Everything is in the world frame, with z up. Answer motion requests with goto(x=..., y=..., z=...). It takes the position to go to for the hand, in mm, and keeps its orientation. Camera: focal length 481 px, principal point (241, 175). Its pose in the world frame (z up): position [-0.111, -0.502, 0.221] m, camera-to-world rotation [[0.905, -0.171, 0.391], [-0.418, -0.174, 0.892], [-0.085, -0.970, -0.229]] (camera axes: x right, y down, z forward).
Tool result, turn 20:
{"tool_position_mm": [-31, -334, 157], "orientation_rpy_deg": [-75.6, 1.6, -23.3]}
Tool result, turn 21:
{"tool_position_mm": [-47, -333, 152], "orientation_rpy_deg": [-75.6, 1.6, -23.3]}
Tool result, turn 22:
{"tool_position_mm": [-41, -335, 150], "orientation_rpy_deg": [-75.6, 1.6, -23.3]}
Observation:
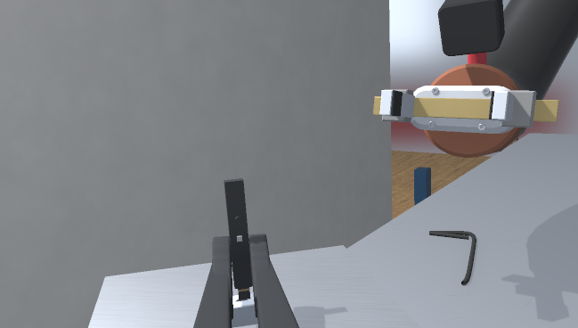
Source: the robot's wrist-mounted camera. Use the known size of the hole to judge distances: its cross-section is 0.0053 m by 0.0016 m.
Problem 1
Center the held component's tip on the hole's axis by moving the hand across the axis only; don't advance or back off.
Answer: goto(x=-42, y=-334, z=150)
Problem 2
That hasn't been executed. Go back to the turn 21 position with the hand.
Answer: goto(x=-47, y=-333, z=152)
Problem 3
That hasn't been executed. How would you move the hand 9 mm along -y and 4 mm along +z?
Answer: goto(x=-41, y=-344, z=154)
